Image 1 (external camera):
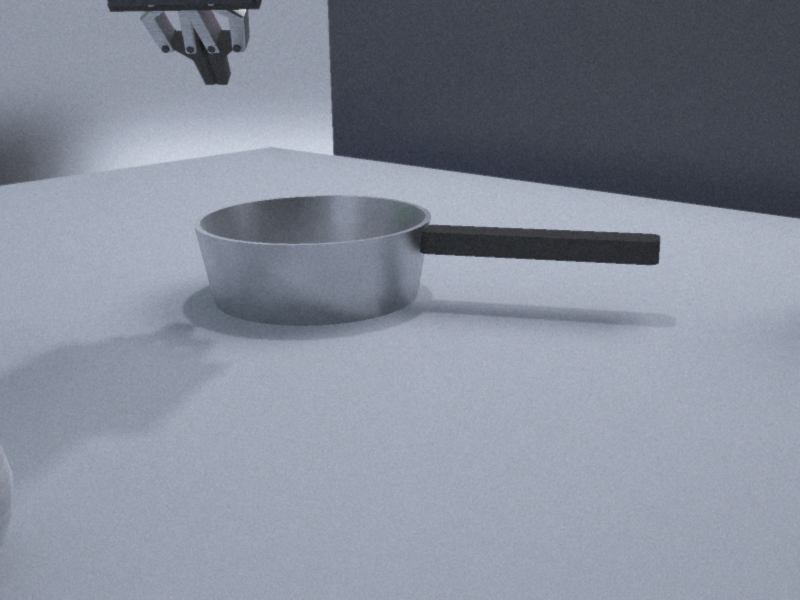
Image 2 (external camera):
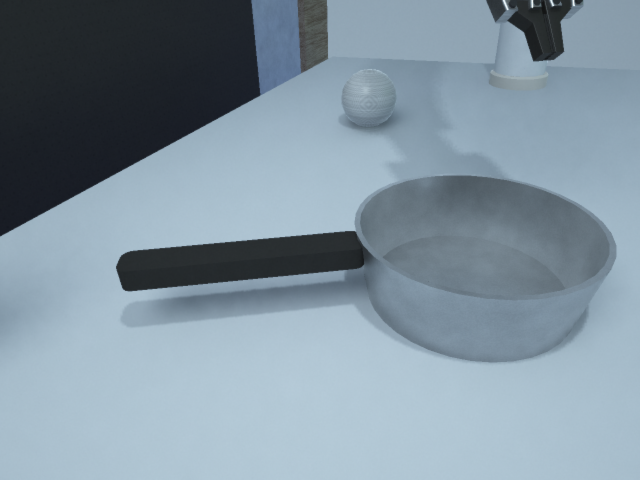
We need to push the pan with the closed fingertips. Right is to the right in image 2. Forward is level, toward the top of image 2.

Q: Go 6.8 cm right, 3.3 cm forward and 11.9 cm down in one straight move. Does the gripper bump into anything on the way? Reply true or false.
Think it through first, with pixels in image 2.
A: Path of the gripper's tip: (548, 56) to (584, 206)
Height above the table: 14.1 cm to 2.2 cm
Nothing is in the way.
Answer: false
